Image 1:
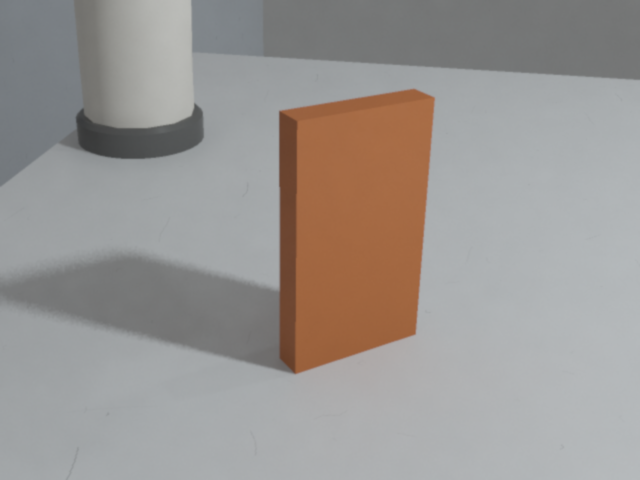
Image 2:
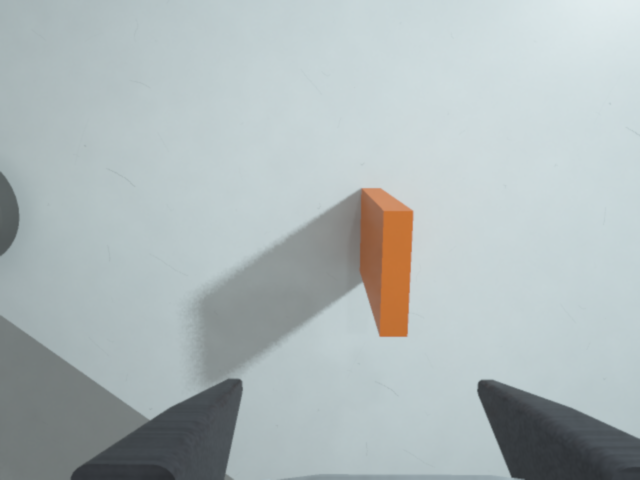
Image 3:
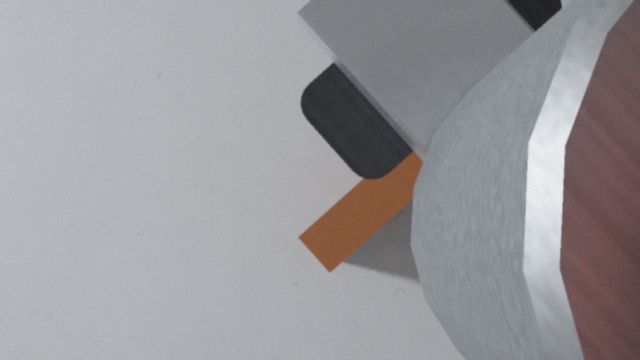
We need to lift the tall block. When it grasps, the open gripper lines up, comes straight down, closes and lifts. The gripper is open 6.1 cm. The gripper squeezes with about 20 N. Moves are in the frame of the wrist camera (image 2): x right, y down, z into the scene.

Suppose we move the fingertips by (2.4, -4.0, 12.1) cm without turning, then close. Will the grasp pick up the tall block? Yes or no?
Yes

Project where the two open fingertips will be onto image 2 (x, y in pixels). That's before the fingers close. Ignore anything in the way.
(327, 236) and (437, 237)

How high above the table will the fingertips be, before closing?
8.0 cm
